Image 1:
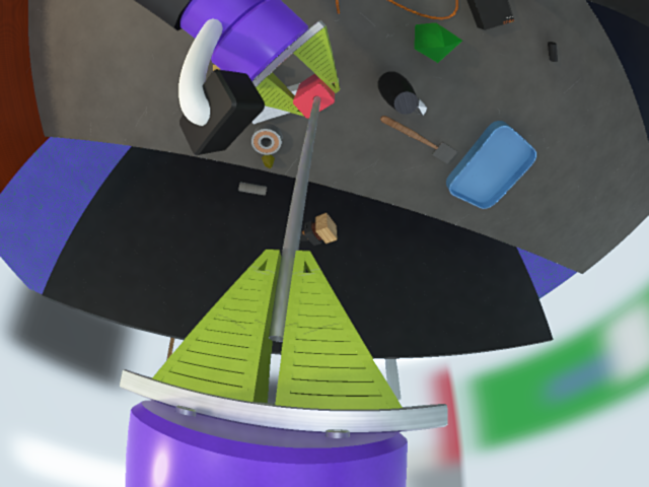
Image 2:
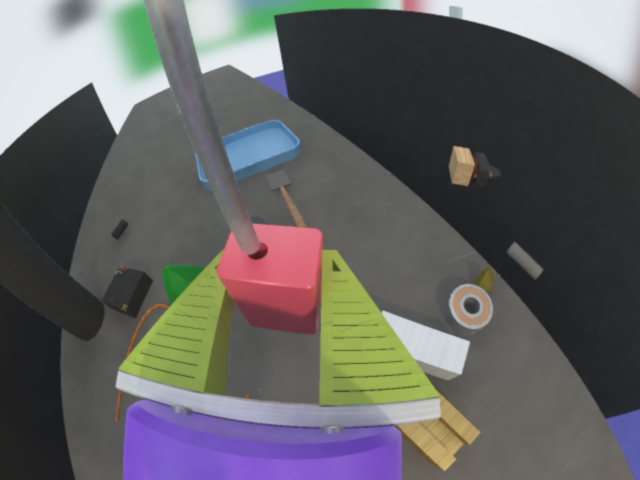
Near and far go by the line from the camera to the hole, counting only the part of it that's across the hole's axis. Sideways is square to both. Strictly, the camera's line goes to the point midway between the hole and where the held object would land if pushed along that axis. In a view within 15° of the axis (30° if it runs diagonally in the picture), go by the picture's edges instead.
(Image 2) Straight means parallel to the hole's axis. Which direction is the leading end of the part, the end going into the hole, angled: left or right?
right
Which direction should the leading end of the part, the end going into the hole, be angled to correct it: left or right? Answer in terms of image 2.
left
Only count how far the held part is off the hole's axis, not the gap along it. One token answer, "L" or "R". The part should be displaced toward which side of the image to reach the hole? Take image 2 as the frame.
R
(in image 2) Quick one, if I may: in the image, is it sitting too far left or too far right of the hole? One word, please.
left
